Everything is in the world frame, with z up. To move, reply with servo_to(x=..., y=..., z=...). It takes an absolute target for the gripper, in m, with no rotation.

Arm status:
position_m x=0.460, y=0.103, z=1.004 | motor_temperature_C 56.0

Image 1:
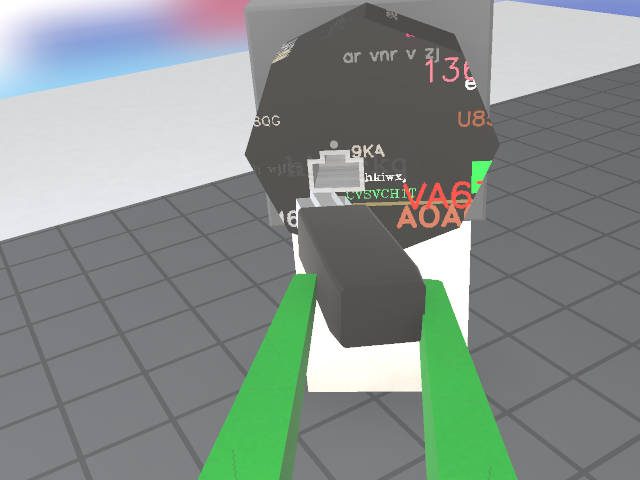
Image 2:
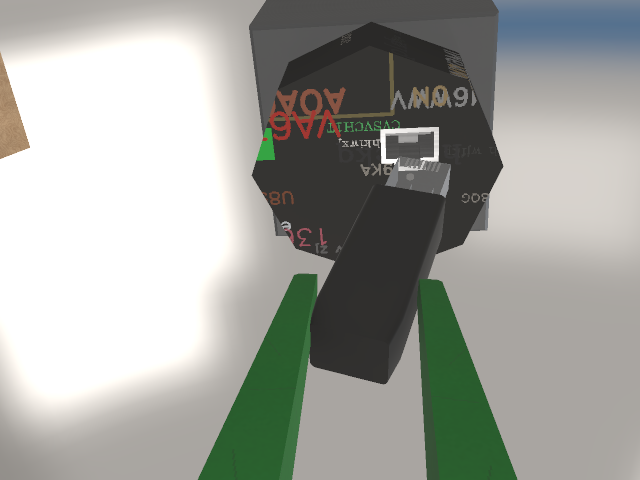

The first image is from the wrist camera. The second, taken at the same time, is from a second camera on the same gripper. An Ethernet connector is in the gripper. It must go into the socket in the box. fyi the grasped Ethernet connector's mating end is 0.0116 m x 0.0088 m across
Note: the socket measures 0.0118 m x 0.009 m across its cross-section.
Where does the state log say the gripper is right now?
x=0.460, y=0.103, z=1.004

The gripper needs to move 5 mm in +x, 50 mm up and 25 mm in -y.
servo_to(x=0.465, y=0.078, z=1.054)
